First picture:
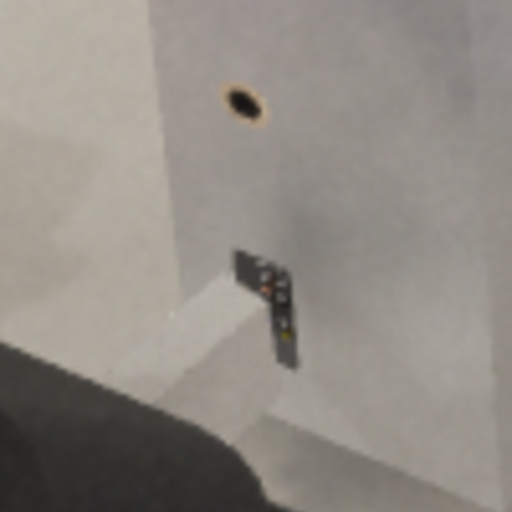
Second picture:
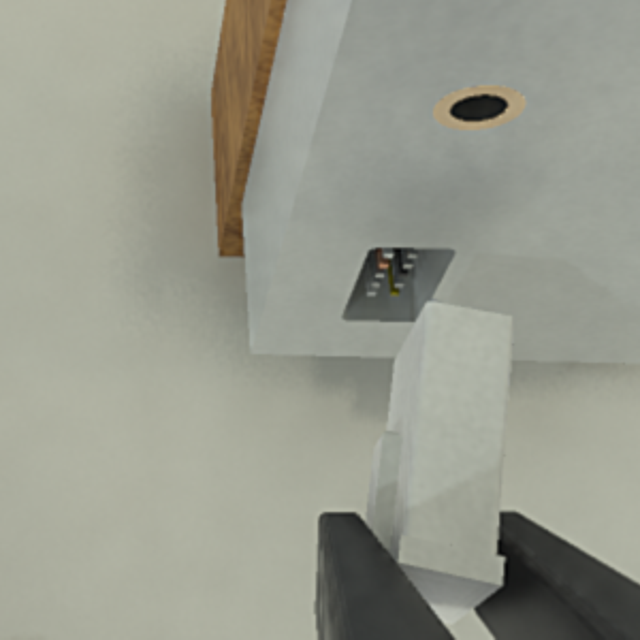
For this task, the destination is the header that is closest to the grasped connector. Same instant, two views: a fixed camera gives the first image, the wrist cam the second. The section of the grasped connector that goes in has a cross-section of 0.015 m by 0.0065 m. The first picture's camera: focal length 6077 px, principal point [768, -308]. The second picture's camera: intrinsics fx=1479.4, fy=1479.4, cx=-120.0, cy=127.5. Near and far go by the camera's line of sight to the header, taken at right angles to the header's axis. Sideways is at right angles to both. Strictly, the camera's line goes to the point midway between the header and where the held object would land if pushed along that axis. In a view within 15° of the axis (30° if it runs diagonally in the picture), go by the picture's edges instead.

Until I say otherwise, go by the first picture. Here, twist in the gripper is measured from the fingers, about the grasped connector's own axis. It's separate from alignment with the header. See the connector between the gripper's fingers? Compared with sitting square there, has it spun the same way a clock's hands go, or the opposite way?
It has spun the opposite way to a clock's hands, by 6°.
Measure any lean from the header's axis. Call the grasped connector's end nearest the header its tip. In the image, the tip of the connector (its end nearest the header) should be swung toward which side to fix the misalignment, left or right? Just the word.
left
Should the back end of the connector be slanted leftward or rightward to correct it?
It should be slanted rightward.
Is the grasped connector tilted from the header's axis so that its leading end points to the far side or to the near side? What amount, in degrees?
near side, 8 degrees
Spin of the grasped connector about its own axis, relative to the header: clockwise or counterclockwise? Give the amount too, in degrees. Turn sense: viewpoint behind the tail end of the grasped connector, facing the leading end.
counterclockwise, 1 degree
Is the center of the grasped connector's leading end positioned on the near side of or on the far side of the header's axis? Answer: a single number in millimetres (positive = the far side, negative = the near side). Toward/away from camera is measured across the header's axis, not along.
-5.1
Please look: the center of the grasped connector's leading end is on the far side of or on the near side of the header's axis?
near side
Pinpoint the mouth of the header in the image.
[265, 310]
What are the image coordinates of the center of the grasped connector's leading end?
[253, 334]
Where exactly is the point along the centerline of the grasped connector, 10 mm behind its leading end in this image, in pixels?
[183, 395]
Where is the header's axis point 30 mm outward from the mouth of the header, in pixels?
[100, 511]
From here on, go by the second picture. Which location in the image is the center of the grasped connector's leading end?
[451, 337]
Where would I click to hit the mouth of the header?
[395, 286]
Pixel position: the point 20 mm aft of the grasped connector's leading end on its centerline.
[427, 584]
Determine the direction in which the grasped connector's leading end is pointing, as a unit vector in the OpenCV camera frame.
[0.25, -0.87, 0.42]
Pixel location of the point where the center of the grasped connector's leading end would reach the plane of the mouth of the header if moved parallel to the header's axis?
[441, 266]
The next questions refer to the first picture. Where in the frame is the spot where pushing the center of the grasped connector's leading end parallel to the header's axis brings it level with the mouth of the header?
[287, 292]
